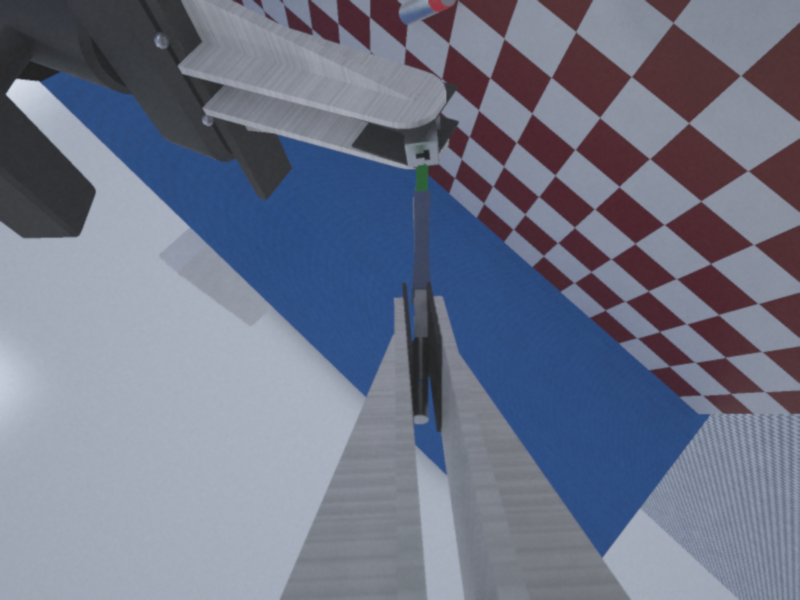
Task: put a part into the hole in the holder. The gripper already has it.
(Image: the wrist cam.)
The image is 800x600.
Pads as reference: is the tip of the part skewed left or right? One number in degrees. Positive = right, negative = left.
4
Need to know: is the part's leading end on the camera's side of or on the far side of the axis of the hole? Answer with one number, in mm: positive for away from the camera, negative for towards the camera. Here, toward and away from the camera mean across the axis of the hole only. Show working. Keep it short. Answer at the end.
Tip at (422, 165), hole at (422, 155)
Gap along the axis ≈ 2.8 mm
Pushed straight in, it lands at (421, 158)
Its miss has a component of 3.3 px away from the camera
Scale that way ≈ 2.37 px/mm
Offset = 3.3 / 2.37 = 1.4 mm
=> 1.4
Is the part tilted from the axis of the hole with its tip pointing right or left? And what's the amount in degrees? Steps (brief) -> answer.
Tip at (422, 165)
50 mm back along its center line: (420, 313)
If it were straight, that would be at (434, 312)
The difference has a component of 13.4 px left
At about 3.91 px/mm, that's 13.4 / 3.91 = 3.4 mm
Its back end leans asin(3.4 / 50) = 4° that way, so its tip points right
=> 4° right
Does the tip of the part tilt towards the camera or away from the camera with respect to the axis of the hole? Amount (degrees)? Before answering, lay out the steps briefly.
If it were straight, the part would be seen about 47° from end-on
It's seen about 47° from end-on
Its back end leans 47 - 47 = 0°
=> 0°
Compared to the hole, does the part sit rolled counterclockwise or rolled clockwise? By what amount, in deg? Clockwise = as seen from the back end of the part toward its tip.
Can't tell exactly from this view: probably between 11° clockwise and 16° counterclockwise. I'd look again from closer, or from another side.
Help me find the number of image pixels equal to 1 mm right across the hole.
3.3
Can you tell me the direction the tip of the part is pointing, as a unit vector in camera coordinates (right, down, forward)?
[0.03, -0.88, 0.48]
